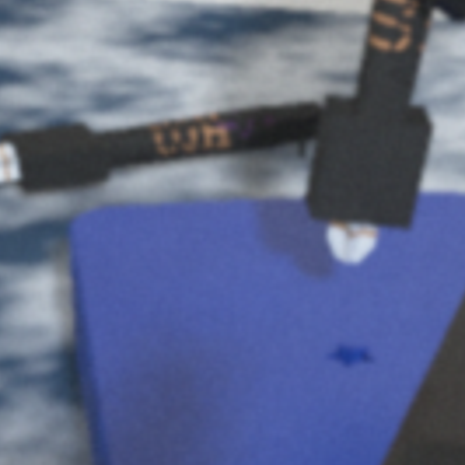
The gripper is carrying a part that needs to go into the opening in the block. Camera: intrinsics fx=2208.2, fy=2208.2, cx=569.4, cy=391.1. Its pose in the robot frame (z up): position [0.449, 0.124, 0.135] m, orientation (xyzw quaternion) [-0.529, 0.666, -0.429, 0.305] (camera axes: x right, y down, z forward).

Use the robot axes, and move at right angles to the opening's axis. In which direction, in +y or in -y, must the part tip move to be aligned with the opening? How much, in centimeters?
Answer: +y, 0.03 cm
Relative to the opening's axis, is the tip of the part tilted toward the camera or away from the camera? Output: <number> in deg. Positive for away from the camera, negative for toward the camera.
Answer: 4
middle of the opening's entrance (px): (350, 355)
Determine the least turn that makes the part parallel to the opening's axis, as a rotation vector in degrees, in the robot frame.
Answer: [-10, 6, 0]
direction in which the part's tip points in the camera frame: [-0.24, 0.84, 0.49]
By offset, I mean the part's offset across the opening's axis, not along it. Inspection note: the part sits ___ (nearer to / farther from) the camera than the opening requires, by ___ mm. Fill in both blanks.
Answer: Farther from, 4.2 mm
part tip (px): (347, 257)
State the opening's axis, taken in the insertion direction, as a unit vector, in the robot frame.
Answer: [0.00, 0.00, -1.00]
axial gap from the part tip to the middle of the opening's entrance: 1.12 cm
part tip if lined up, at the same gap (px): (351, 271)
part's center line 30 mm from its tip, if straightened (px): (348, 20)
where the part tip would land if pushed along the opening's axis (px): (347, 340)
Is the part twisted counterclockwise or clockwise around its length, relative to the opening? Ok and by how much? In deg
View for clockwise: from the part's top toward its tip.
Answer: Can't tell exactly from this view: somewhere between 29 deg clockwise and 7 deg counterclockwise. I'd look again from closer, or from another side.
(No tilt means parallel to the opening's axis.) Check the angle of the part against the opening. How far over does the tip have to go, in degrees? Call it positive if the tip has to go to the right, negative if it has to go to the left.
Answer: +11°
